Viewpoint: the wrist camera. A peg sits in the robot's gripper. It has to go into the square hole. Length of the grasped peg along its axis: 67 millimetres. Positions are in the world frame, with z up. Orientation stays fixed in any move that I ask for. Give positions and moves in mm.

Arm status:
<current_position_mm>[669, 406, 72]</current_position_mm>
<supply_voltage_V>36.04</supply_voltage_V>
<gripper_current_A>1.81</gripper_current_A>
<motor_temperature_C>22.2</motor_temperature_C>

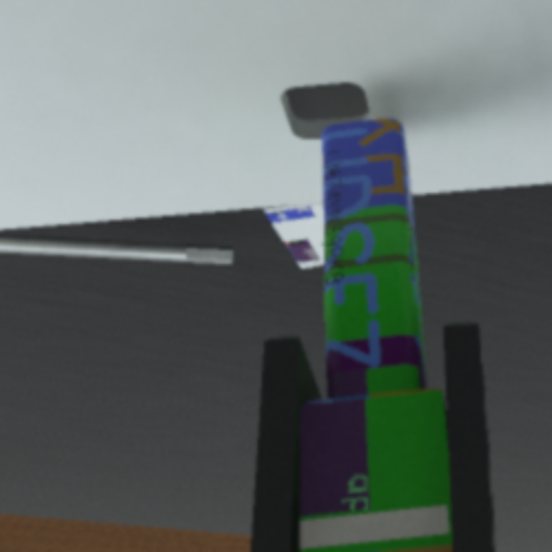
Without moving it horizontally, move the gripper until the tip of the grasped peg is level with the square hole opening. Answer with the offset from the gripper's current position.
[0, 0, -7]
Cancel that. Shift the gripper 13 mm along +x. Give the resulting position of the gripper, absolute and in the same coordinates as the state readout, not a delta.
[682, 406, 72]
